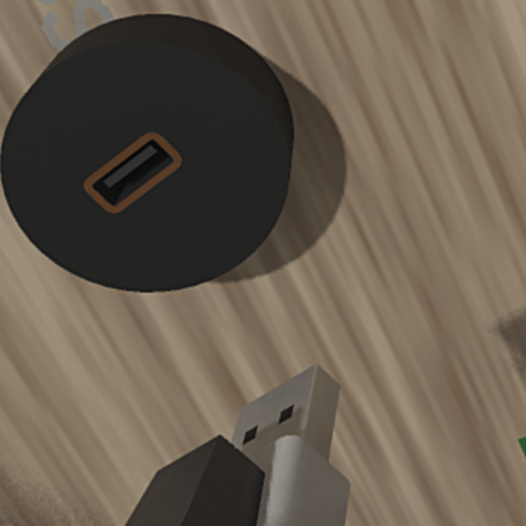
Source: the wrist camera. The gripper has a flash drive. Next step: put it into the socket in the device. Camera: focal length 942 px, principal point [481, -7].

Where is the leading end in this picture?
[290, 396]
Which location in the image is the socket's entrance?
[133, 172]
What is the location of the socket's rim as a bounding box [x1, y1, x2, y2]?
[90, 137, 175, 207]
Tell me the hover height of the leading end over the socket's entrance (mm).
44.7
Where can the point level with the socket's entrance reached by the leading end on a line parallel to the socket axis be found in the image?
[305, 204]
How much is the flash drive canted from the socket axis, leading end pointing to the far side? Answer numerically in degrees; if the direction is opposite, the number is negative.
-8
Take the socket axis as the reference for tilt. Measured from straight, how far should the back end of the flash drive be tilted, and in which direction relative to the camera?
8°, toward the camera
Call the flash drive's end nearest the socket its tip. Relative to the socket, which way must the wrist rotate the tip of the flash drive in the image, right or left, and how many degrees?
Left, 5 degrees
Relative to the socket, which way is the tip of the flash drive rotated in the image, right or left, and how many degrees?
Right, 5 degrees
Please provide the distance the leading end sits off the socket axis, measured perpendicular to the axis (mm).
27.3
